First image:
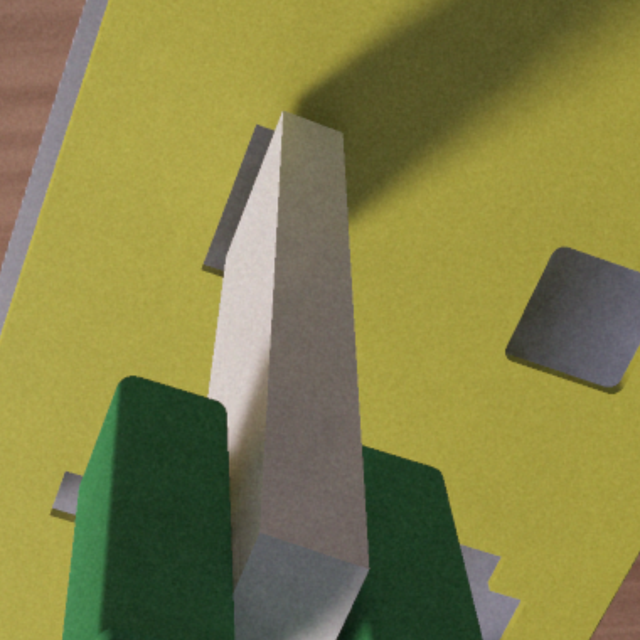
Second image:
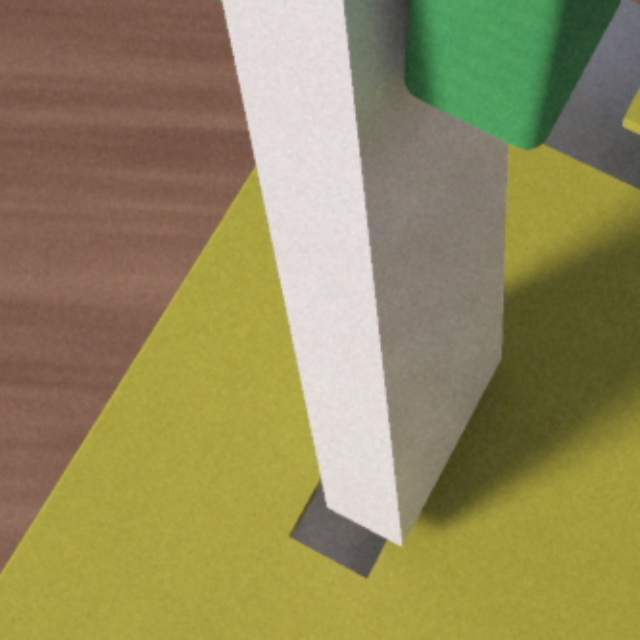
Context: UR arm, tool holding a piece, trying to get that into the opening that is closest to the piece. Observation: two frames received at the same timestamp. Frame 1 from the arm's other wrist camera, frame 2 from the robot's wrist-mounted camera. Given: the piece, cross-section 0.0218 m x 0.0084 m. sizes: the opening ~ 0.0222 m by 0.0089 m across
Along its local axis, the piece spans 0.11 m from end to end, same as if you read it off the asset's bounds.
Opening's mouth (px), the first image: (258, 209)
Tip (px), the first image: (283, 195)
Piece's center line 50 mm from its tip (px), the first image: (276, 345)
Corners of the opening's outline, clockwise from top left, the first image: (256, 124), (319, 146), (261, 290), (200, 269)
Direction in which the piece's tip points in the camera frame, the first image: [0.02, -0.45, 0.89]
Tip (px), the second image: (416, 431)
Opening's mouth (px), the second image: (380, 458)
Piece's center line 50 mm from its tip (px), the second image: (400, 211)
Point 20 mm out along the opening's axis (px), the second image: (379, 396)
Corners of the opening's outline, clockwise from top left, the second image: (394, 344), (469, 383), (367, 579), (288, 536)
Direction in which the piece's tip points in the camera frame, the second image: [0.02, 0.57, 0.82]
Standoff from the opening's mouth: 1.9 mm
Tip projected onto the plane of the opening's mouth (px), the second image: (416, 436)
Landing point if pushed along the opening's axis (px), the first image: (283, 190)

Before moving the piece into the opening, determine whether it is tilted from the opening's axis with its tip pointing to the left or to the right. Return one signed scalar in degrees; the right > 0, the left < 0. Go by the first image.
2

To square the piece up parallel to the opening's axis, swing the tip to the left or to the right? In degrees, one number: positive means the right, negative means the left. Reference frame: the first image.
-2

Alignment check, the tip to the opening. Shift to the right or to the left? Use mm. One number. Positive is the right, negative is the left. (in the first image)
-3.4

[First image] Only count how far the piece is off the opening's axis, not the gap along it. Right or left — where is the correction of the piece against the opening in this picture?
Left

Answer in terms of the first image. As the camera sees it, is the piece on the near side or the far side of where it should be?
the near side

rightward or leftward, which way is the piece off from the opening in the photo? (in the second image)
rightward

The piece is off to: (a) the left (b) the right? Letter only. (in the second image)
b
